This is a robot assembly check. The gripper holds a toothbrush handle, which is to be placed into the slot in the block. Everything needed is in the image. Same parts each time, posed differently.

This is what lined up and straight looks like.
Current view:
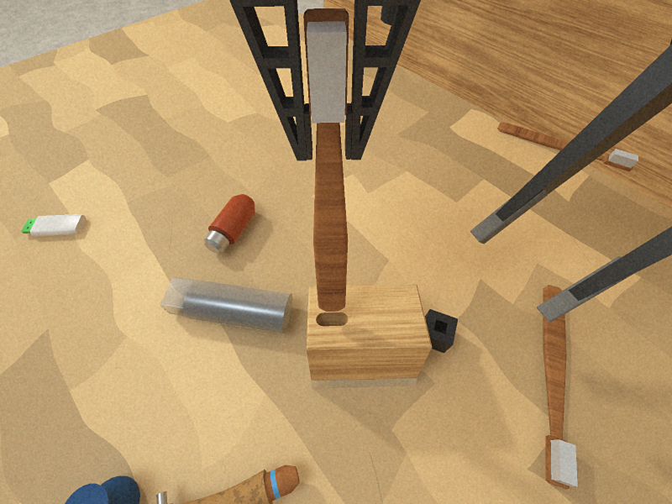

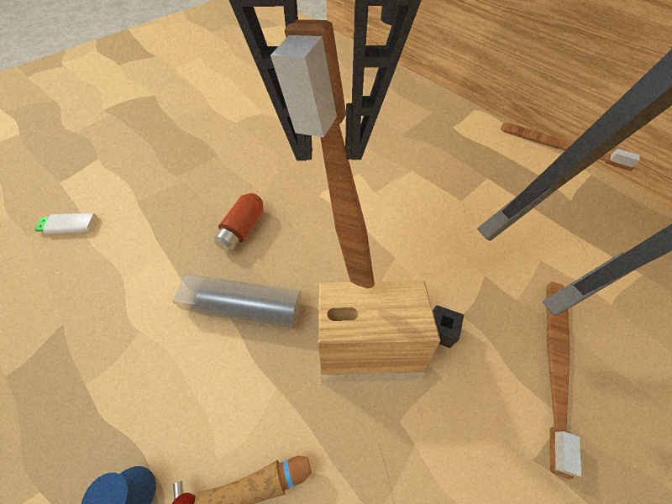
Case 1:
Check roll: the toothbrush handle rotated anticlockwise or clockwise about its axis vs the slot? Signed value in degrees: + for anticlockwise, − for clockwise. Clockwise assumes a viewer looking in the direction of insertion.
-26

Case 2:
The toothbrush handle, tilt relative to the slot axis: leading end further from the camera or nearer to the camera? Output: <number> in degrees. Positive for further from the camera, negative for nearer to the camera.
10

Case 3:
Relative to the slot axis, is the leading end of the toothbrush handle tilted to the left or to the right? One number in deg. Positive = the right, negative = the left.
9

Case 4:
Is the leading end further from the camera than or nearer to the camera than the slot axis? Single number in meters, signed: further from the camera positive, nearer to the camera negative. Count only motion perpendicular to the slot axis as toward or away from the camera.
0.0111

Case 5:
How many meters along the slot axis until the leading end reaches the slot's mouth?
0.0161 m
